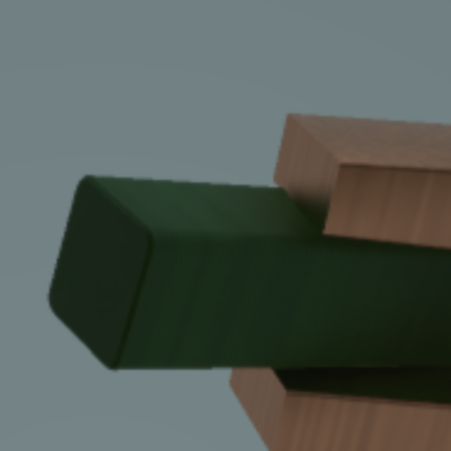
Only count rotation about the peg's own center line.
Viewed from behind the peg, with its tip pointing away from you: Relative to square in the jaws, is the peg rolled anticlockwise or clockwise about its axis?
anticlockwise

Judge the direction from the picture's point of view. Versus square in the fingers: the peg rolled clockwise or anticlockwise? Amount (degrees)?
7 degrees clockwise

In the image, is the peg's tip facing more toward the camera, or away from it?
toward

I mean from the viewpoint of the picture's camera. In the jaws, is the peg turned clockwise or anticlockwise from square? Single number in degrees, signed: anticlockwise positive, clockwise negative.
-7
